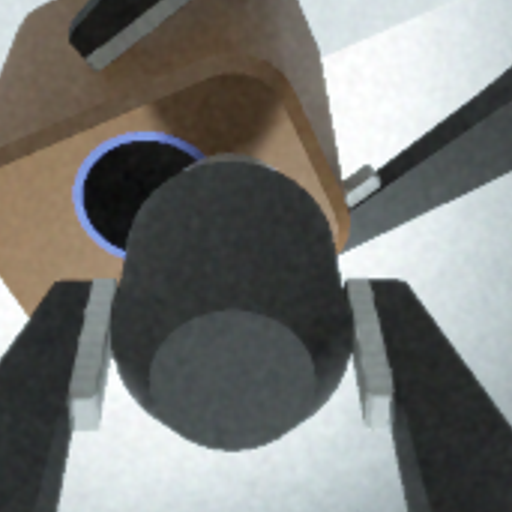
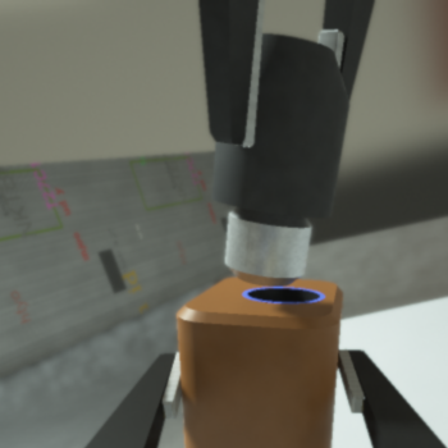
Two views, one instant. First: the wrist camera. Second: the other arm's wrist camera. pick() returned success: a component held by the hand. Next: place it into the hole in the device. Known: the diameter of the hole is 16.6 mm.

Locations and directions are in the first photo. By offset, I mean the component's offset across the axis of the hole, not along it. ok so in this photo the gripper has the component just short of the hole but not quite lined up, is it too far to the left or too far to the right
too far to the right
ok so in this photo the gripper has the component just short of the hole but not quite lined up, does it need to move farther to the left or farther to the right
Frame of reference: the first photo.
farther to the left
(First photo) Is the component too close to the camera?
Yes.
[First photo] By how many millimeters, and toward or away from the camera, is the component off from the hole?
2.3 mm toward the camera.
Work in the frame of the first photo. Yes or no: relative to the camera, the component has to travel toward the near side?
No
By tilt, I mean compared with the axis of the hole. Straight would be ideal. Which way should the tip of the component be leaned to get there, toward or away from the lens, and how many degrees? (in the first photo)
Toward the lens, 7.4°
